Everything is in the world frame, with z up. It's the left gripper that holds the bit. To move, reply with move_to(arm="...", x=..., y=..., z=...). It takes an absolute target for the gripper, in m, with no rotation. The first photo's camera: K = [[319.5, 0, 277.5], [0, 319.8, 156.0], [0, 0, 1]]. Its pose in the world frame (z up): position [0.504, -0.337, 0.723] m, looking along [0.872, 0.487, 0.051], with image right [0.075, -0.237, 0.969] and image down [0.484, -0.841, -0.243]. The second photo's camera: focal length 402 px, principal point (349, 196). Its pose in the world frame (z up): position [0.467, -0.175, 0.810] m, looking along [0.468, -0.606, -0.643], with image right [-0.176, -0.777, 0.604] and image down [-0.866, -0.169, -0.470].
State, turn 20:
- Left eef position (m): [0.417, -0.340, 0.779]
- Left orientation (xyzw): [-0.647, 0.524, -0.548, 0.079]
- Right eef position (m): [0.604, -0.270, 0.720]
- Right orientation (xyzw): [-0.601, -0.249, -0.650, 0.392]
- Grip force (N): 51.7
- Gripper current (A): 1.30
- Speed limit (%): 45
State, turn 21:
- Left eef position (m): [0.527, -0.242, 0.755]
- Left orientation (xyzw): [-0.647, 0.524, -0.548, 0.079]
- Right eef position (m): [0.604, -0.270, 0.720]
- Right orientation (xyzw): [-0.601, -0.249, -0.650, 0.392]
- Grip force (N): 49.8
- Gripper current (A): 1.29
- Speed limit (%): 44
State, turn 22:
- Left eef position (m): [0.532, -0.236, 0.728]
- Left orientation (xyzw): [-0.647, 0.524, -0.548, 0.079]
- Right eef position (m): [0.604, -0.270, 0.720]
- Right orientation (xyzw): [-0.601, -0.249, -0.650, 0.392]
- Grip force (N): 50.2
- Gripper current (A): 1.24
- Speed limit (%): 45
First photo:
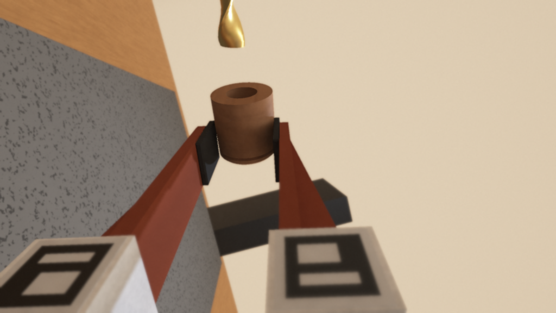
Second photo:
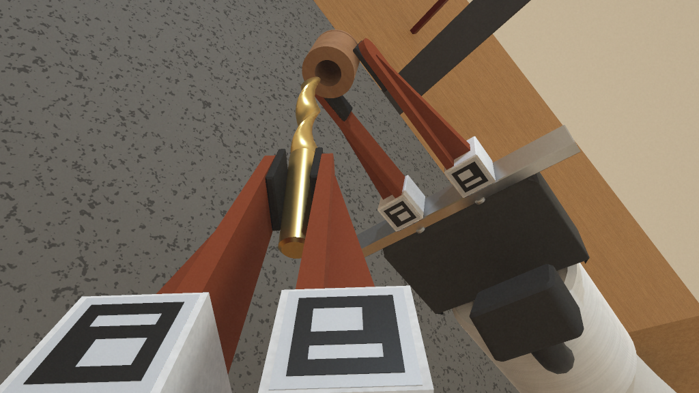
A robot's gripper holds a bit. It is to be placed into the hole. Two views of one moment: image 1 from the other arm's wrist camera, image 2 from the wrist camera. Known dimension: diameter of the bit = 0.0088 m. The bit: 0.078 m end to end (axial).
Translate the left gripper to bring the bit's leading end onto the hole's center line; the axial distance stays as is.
move_to(arm="left", x=0.530, y=-0.240, z=0.729)
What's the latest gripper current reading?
1.24 A
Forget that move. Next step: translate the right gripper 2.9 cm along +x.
move_to(arm="right", x=0.633, y=-0.270, z=0.720)
